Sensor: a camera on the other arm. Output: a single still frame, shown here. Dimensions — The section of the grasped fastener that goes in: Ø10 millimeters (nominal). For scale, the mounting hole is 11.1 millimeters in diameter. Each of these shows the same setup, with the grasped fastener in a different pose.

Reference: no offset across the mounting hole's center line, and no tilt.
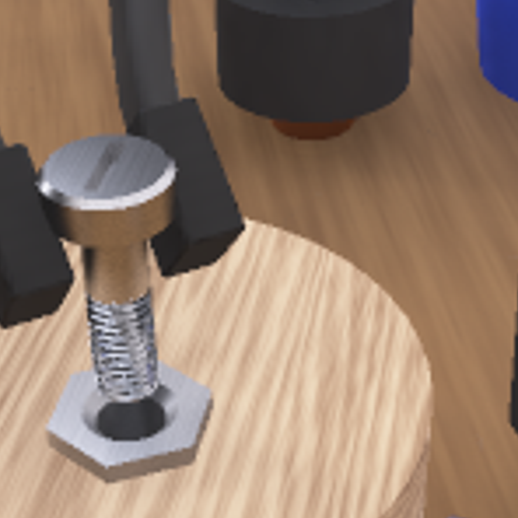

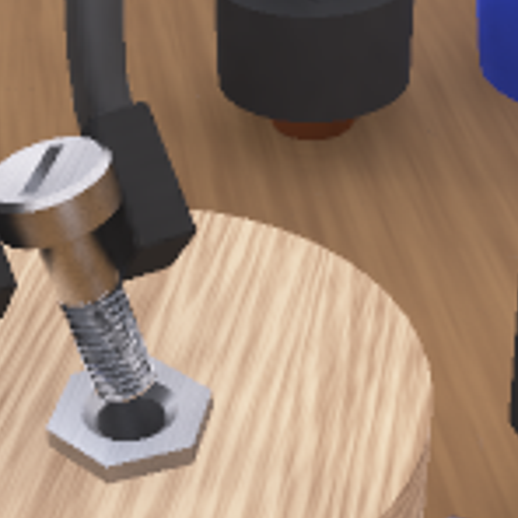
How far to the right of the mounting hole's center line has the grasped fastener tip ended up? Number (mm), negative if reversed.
-0.3
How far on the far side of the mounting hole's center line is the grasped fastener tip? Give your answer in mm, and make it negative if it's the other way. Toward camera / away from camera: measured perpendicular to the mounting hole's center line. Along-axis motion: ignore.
+0.1
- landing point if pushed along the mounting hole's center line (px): [128, 408]

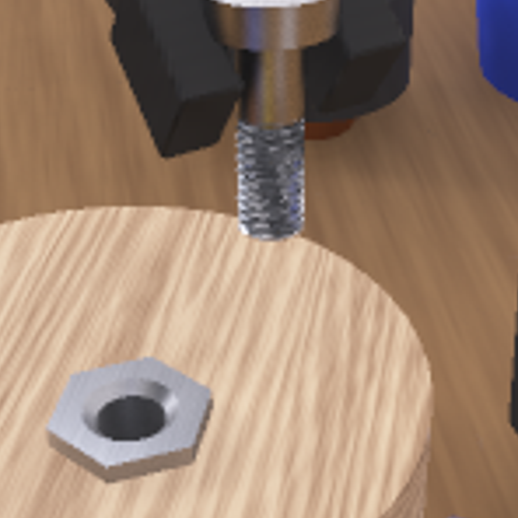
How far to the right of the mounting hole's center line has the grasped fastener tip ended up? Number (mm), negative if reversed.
+23.0
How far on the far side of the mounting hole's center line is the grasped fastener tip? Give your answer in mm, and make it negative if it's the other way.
+11.4
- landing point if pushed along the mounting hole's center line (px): [272, 355]

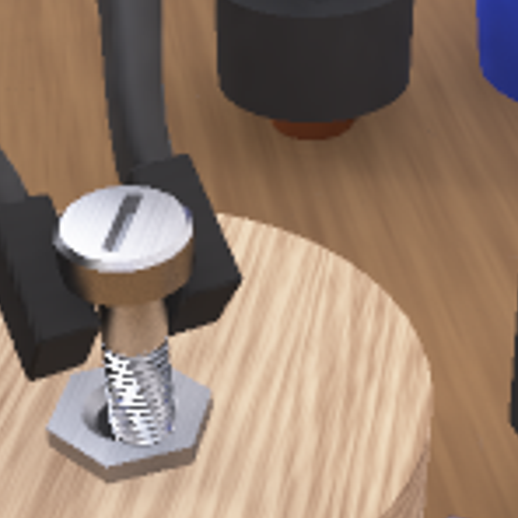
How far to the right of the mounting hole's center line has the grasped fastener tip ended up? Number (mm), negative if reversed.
+1.9
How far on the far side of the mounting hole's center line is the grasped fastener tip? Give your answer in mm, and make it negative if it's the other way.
-4.6
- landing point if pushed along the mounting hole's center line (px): [143, 427]
